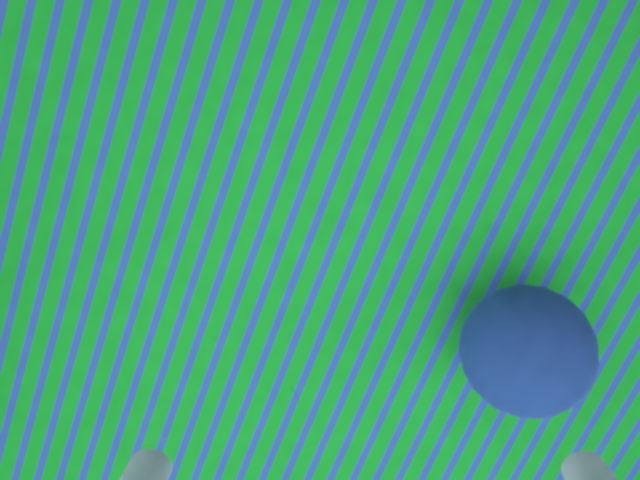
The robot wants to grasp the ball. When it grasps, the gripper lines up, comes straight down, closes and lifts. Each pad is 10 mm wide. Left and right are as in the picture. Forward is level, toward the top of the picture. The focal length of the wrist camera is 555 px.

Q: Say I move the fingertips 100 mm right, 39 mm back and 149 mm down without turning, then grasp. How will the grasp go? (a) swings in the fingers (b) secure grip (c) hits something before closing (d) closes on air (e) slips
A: b

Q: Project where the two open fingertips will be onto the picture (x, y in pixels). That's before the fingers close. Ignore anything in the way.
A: (432, 350) and (627, 351)

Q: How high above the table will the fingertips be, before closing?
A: 37 mm

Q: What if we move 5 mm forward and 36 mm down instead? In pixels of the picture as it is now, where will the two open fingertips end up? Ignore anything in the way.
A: (200, 382) and (518, 382)
